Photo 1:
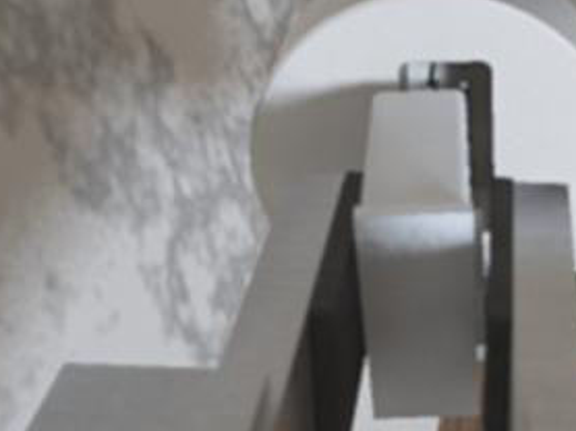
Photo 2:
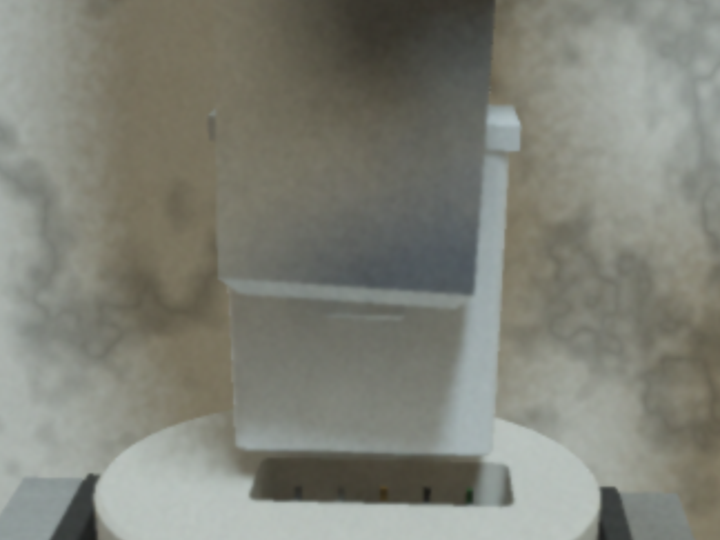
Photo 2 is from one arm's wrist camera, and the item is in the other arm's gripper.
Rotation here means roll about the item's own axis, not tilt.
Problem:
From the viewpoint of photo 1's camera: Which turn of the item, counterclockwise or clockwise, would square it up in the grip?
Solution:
clockwise
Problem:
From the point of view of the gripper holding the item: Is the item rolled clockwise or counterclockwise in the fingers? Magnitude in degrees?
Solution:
2.8° counterclockwise
